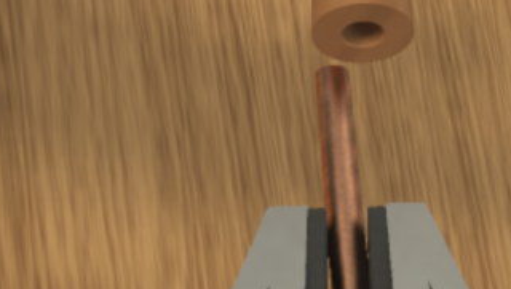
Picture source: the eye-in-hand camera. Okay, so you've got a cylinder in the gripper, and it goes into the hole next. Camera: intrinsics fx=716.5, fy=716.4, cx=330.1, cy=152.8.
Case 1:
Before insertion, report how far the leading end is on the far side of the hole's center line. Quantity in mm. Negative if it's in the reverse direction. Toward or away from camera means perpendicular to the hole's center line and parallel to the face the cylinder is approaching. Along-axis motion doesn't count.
7

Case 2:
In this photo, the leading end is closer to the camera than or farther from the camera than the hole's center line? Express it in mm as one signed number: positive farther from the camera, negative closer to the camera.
7

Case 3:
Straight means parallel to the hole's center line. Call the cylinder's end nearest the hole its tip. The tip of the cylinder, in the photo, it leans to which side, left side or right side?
left

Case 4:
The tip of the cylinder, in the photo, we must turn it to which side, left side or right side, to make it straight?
right

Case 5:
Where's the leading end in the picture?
(331, 72)

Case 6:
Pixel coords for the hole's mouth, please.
(362, 35)

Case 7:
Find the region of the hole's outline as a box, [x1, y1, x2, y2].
[342, 22, 383, 46]

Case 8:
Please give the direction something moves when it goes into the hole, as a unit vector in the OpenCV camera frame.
[-0.02, -0.90, 0.43]

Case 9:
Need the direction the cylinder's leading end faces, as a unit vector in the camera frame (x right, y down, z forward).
[-0.07, -0.90, 0.43]

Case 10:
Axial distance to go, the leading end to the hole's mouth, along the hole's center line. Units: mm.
0 mm

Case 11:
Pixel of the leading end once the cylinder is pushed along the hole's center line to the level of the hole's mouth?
(331, 70)

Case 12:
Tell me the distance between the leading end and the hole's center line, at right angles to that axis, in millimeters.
8
